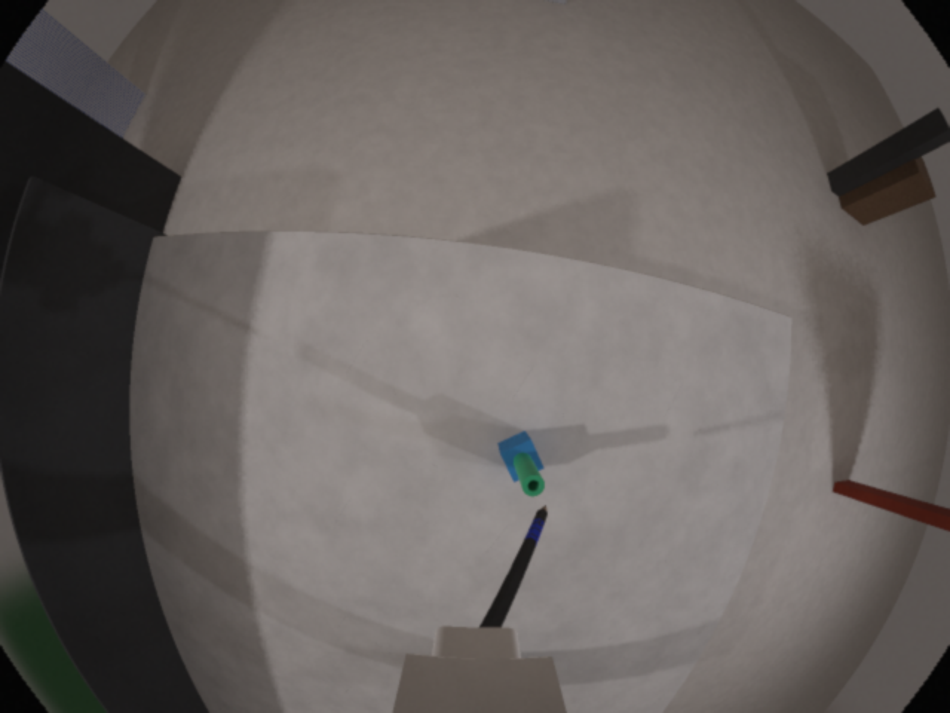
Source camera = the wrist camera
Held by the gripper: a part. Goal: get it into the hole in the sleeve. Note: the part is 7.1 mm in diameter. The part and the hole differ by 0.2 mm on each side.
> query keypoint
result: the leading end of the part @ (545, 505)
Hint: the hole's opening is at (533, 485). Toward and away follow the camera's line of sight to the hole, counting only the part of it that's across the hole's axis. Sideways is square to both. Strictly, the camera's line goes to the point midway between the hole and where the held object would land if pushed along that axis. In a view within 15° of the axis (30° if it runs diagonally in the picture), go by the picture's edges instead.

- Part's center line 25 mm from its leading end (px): (538, 523)
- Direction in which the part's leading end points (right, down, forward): [0.34, 0.01, 0.94]

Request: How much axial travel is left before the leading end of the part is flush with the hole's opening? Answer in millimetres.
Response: Unclear at this size: roughly 4 to 28 mm. A closer look would help.
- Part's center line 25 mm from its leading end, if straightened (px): (553, 523)
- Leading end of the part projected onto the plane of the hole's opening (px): (540, 494)

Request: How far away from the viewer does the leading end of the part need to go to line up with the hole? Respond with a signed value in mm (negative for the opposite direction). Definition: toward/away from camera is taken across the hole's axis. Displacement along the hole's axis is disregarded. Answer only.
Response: -7.6

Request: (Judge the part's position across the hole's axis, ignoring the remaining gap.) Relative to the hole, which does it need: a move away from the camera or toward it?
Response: toward

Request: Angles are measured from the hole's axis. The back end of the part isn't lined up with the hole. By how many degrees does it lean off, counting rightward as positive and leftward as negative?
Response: -18°
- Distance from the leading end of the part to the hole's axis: 7.8 mm
